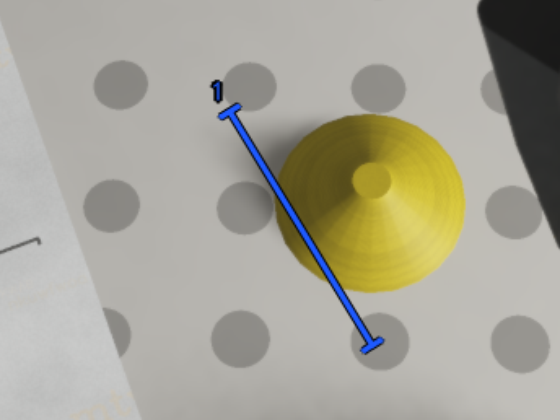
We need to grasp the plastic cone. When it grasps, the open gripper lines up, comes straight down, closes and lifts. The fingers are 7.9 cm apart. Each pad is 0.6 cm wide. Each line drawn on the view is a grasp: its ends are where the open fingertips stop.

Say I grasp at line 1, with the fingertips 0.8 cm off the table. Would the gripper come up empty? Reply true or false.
true
